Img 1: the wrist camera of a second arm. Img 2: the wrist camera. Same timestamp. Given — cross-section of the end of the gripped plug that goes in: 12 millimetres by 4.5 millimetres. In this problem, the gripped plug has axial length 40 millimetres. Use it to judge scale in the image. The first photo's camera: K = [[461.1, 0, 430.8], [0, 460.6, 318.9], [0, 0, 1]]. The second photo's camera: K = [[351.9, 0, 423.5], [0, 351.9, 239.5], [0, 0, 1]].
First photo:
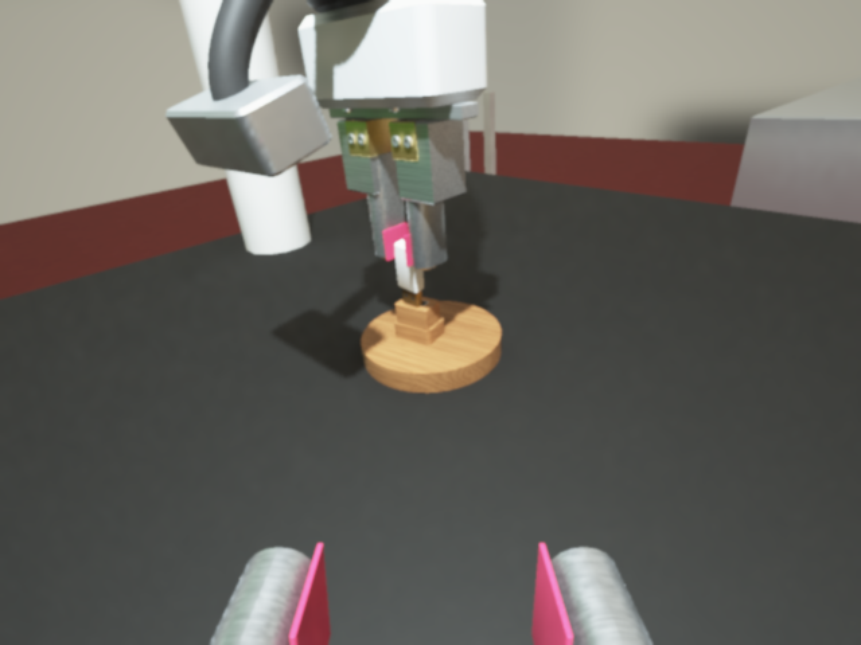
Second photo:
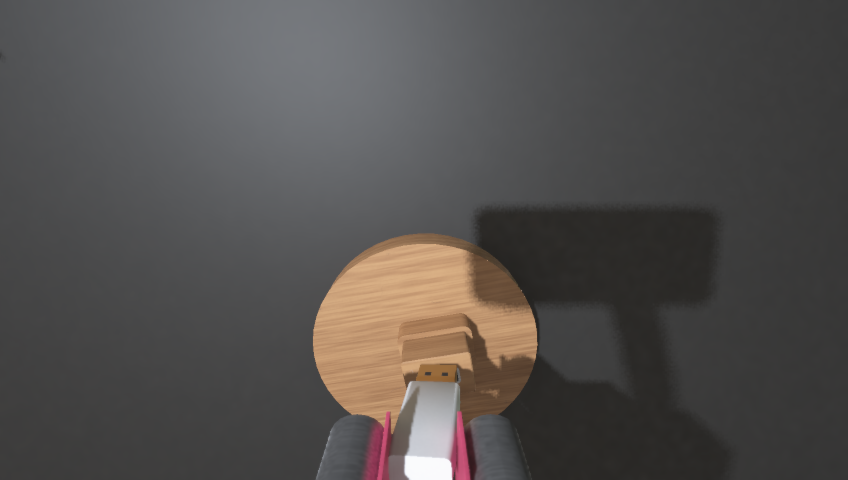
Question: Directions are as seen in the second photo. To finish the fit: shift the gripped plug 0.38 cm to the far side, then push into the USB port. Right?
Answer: No. Swing the gripped plug's tail end 8° right and 7° to the far side, pivoting on its tip. Roll it 7° counterclockwise, as seen from its tail end. Then make that move, and guide it straight in.
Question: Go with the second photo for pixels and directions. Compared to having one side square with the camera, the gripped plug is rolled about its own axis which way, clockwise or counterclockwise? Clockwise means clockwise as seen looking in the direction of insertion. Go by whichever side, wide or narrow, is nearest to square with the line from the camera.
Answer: Counterclockwise
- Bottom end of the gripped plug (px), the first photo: [412, 302]
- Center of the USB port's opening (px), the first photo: [417, 302]
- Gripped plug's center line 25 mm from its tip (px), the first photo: [409, 268]
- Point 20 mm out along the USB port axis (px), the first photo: [413, 272]
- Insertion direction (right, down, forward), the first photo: [0.08, 0.87, 0.48]
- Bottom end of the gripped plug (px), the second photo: [438, 370]
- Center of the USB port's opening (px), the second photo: [439, 377]
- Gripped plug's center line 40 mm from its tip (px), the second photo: [419, 471]
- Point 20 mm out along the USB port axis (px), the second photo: [441, 425]
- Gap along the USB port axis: 0.12 cm
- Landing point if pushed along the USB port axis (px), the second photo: [438, 368]
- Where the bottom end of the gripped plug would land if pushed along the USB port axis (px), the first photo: [412, 304]
